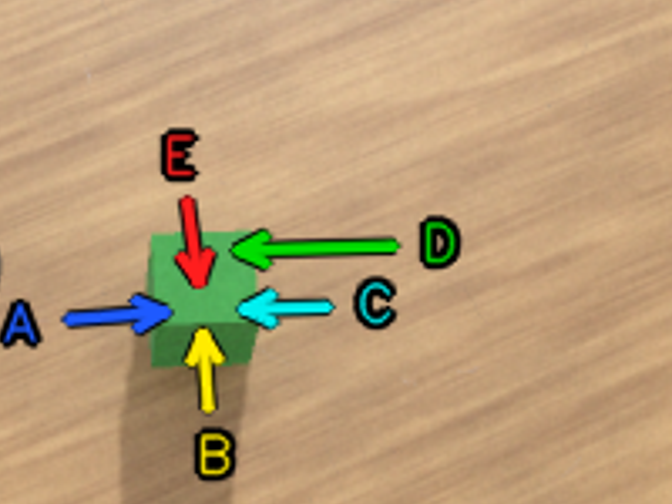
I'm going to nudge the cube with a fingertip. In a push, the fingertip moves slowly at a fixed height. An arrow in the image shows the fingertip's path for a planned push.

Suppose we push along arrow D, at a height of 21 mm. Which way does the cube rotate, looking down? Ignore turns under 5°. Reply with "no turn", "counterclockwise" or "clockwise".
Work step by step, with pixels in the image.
The push goes from [393, 246] to [238, 250].
In the image, it goes mostly left.
The center of mass is at [201, 300]. Projected to the push's height, it's at [203, 285].
The push's line passes above the center of mass.
Pushing left, above the center of mass, turns it counterclockwise.
Answer: counterclockwise
